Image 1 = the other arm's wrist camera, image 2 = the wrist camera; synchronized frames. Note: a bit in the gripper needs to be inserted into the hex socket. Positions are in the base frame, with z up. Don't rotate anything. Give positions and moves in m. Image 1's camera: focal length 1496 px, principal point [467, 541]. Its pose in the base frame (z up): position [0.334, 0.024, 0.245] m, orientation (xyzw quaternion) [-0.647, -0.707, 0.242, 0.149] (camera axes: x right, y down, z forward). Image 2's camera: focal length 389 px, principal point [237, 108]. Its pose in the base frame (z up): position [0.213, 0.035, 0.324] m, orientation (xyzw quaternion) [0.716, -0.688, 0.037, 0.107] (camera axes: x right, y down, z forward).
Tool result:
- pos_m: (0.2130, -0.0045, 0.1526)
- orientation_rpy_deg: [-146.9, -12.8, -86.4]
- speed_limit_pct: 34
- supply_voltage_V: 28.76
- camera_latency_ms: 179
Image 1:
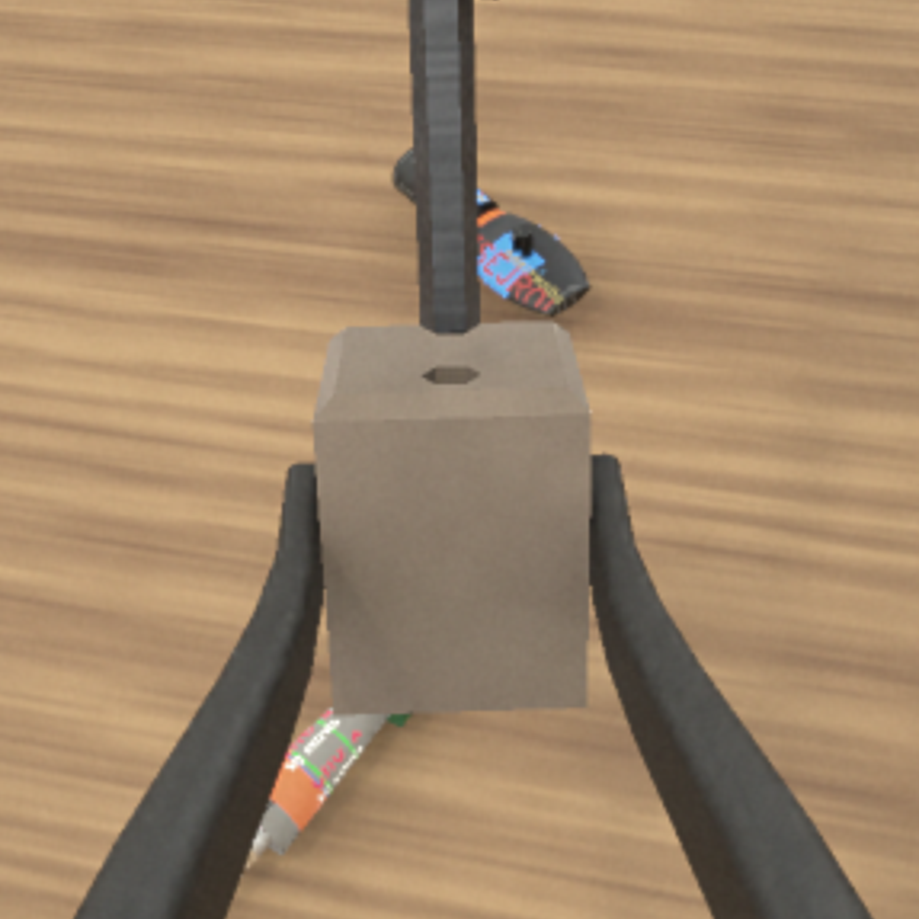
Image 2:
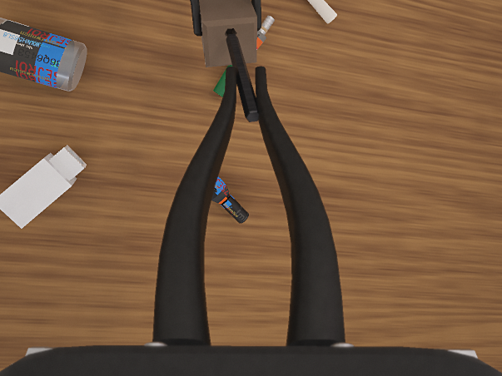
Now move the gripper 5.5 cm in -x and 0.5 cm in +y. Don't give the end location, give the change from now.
(-0.0550, 0.0050, 0.0000)
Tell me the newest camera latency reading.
179 ms
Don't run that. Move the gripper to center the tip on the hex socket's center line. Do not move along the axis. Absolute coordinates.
(0.2131, -0.0046, 0.1526)
